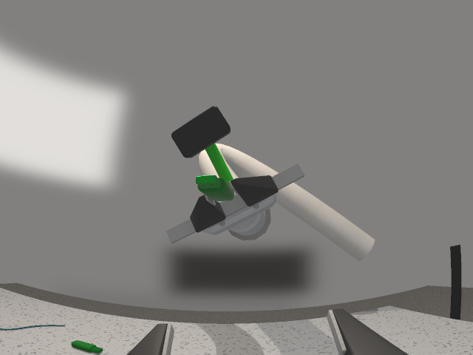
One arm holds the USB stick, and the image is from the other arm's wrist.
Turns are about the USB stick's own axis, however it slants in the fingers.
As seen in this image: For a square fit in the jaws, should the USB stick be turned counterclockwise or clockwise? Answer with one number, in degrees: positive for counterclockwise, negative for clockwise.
+25
